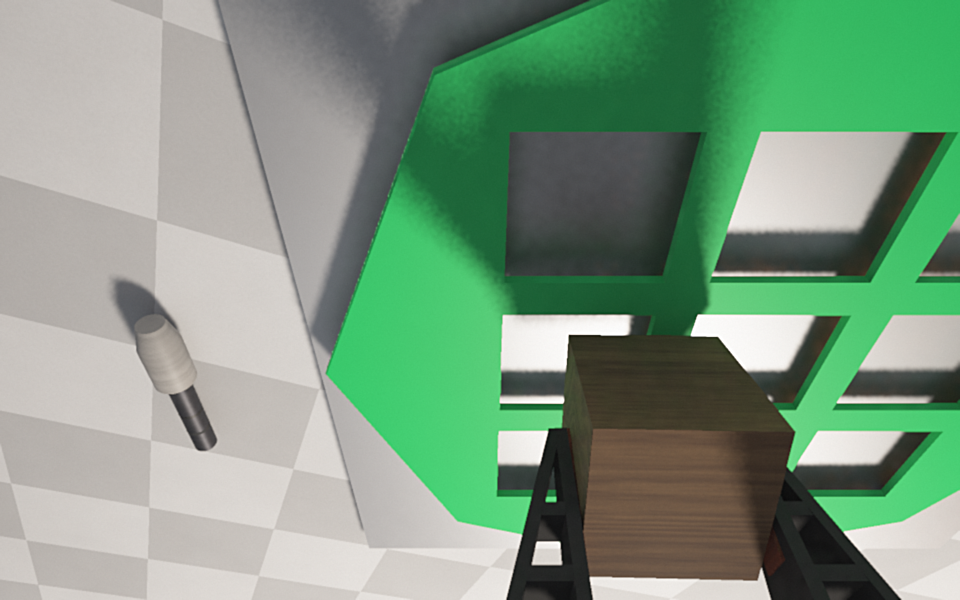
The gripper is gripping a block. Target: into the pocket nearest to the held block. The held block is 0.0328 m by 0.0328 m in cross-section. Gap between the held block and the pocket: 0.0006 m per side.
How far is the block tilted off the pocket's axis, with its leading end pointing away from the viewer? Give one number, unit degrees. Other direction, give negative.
19
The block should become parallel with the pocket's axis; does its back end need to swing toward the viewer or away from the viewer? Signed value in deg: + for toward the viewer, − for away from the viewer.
-19
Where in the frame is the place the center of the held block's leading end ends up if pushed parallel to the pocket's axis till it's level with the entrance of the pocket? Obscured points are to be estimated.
(627, 368)
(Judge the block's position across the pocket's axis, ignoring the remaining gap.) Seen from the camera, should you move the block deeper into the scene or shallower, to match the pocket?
Shallower
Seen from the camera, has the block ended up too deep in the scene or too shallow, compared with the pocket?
Too deep
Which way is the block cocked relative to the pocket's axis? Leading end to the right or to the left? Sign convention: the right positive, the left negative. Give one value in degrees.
-4
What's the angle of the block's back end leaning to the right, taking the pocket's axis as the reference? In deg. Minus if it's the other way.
4
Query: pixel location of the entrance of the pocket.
(571, 366)
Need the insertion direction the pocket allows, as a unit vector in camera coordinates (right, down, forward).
[0.00, -0.66, 0.75]
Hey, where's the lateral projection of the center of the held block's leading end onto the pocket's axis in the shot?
(576, 397)
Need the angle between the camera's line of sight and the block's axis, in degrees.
35
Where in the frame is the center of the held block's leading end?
(634, 398)
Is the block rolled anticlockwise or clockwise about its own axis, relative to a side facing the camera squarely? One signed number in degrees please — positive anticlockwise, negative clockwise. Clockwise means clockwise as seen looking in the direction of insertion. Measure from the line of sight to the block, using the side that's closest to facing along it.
-25
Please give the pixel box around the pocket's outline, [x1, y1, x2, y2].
[499, 315, 656, 410]
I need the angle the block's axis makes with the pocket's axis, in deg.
19
